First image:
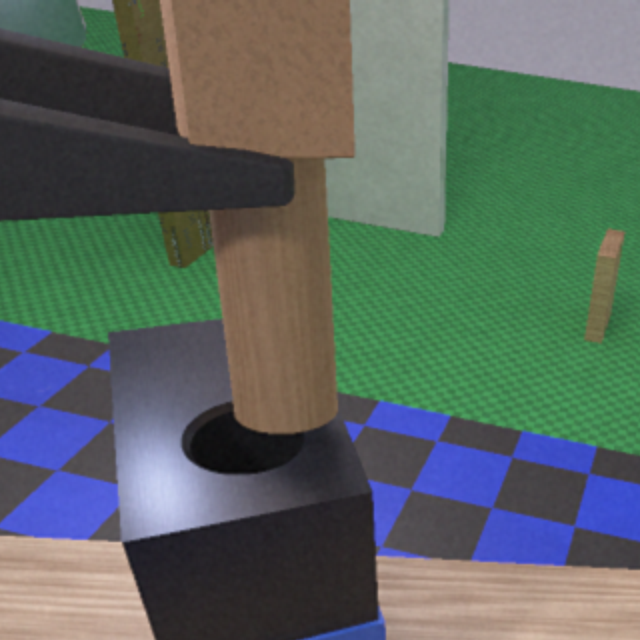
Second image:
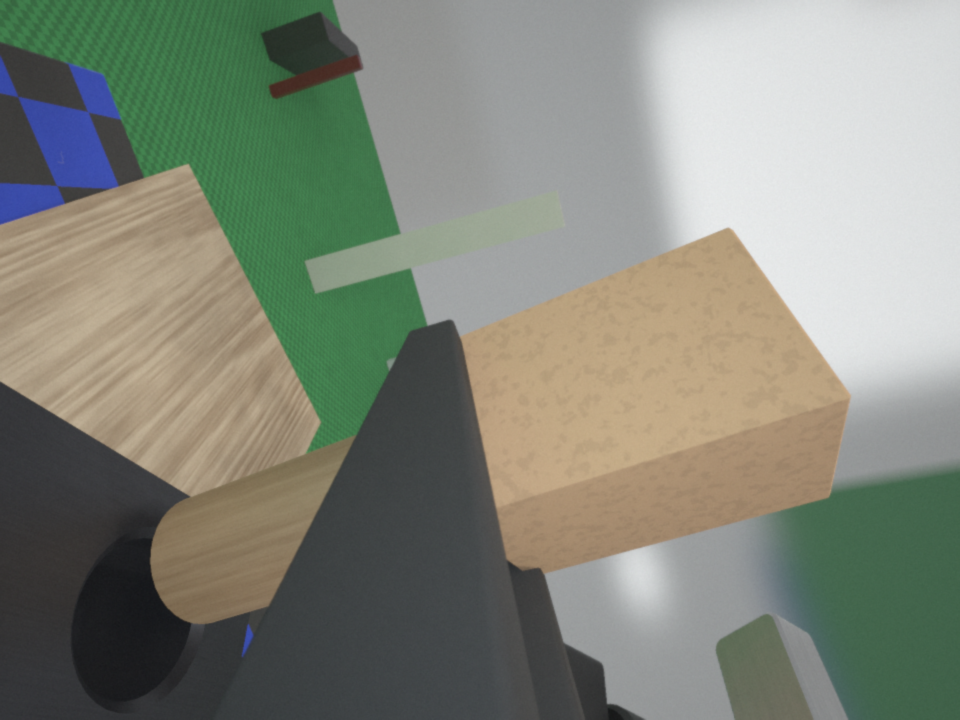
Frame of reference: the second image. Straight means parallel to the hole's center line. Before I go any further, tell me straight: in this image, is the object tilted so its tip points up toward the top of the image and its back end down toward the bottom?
No
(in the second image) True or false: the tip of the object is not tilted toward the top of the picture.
True
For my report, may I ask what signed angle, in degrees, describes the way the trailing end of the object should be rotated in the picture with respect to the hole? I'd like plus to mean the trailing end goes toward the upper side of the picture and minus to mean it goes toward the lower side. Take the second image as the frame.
-6°
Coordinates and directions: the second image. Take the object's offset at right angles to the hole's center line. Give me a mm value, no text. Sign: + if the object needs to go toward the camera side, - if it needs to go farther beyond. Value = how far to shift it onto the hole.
6.6
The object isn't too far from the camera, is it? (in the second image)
Yes, it is.
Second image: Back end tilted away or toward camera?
toward
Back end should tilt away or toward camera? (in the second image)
away
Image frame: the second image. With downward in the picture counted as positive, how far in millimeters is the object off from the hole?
-9.2 mm
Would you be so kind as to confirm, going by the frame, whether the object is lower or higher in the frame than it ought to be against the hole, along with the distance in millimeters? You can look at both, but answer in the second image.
Higher, 9.2 mm
